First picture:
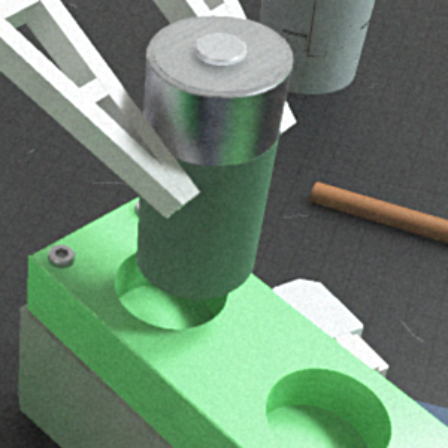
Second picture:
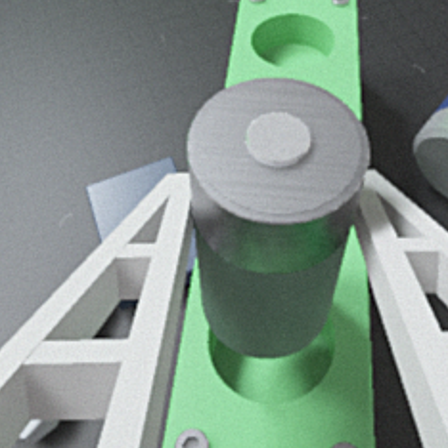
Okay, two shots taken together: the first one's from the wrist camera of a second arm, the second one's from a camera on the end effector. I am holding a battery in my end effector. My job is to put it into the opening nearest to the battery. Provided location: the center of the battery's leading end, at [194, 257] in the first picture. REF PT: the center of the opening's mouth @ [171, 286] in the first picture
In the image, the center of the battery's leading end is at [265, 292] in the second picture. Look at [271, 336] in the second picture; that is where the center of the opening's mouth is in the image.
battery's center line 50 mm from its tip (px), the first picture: [219, 52]
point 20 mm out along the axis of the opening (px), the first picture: [184, 221]
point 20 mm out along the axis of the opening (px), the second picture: [270, 289]
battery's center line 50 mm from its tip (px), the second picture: [278, 141]
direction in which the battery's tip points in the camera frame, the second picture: [-0.02, 0.68, 0.73]
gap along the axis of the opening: 11.3 mm
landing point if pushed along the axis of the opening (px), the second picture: [266, 318]
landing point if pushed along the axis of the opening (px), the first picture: [186, 293]

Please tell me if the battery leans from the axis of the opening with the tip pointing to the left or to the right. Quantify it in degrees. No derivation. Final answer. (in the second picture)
left, 3°

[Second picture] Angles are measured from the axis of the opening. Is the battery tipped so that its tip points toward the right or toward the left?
Its tip points toward the left.

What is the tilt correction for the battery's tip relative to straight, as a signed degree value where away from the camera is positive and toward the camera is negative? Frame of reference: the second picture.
-3°

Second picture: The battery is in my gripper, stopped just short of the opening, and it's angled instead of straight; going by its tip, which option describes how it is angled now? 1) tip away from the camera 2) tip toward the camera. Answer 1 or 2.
1

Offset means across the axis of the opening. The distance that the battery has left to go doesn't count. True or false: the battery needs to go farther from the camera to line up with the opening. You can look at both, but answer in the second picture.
False

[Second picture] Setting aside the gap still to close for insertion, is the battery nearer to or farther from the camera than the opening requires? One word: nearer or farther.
farther
